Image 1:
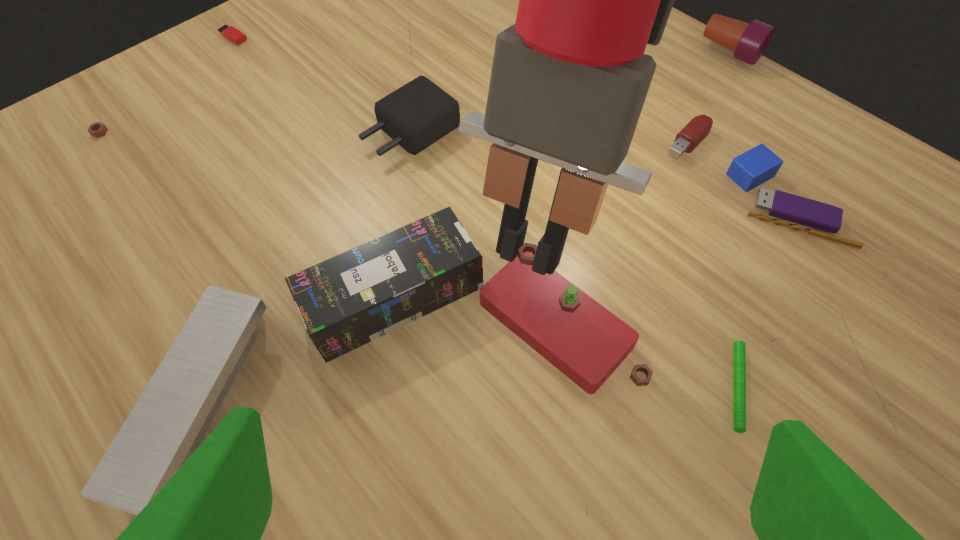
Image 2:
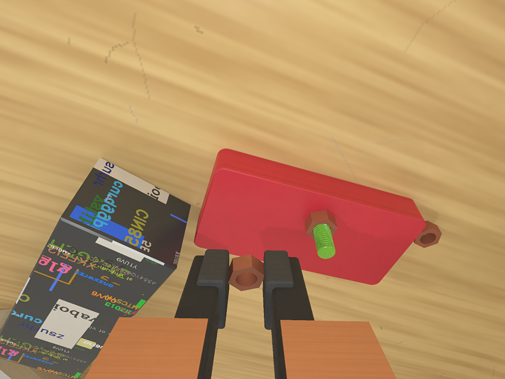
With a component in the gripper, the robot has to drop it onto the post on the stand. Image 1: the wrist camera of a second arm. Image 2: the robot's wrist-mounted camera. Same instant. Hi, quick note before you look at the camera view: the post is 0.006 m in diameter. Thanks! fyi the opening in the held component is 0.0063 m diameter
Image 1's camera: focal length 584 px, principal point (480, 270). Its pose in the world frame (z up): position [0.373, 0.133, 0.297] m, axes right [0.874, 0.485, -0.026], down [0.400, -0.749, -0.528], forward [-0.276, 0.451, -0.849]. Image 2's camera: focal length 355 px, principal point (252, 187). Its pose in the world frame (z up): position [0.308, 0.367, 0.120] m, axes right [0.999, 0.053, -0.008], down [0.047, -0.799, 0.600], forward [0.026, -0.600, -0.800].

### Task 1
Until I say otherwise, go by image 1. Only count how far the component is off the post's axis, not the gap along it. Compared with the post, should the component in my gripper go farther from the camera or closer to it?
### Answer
It should go closer to the camera.
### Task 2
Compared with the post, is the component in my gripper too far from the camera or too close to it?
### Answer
It's too far from the camera.
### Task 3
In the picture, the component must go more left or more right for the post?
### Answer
More right
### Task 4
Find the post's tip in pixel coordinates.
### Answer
(572, 289)
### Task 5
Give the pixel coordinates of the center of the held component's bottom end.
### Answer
(527, 256)
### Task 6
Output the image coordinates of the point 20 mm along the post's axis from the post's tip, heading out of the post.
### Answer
(576, 268)
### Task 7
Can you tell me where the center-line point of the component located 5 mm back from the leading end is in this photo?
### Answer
(529, 251)
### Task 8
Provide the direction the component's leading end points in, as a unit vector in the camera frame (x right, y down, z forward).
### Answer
[-0.04, 0.49, 0.87]
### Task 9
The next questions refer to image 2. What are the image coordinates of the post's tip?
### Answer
(326, 253)
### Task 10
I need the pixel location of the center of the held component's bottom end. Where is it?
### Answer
(245, 265)
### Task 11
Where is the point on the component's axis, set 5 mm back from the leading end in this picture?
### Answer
(246, 279)
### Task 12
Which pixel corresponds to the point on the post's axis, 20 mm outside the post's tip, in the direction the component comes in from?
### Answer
(338, 306)
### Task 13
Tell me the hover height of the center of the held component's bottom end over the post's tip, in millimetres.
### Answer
8 mm
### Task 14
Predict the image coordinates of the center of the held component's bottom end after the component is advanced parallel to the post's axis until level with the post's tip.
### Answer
(246, 245)
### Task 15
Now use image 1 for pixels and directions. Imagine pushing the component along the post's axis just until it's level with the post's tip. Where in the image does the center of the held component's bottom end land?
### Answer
(527, 265)
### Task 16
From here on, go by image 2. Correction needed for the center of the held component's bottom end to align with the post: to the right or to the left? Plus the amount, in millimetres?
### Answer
Right, 26 mm
